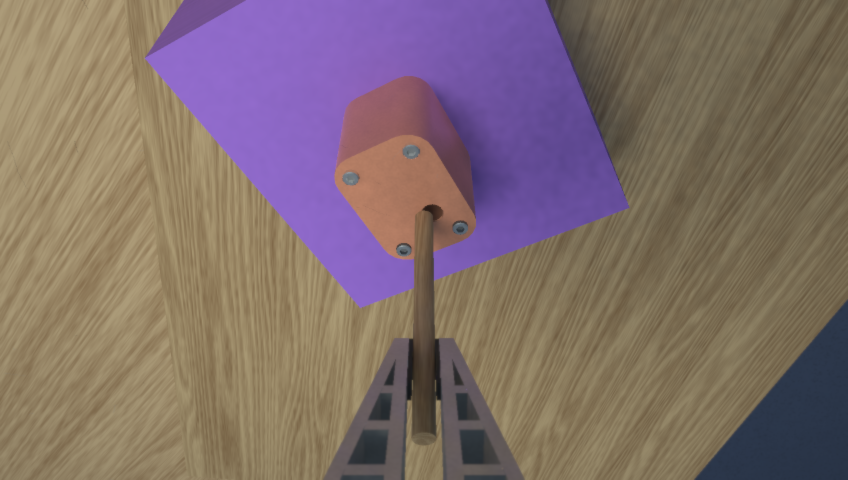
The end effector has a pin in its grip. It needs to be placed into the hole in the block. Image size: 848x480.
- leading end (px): (424, 217)
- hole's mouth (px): (432, 213)
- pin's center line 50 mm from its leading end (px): (424, 358)
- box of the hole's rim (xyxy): [421, 205, 442, 221]
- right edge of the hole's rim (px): (442, 213)
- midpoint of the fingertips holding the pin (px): (424, 346)
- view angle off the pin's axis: 42 degrees
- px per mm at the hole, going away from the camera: 2.7
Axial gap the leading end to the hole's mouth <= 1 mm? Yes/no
yes
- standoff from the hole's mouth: 0.2 mm
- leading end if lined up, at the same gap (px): (432, 213)
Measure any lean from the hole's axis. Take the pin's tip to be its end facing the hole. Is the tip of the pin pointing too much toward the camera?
Yes
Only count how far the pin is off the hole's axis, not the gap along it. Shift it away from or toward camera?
Toward
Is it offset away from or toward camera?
Away
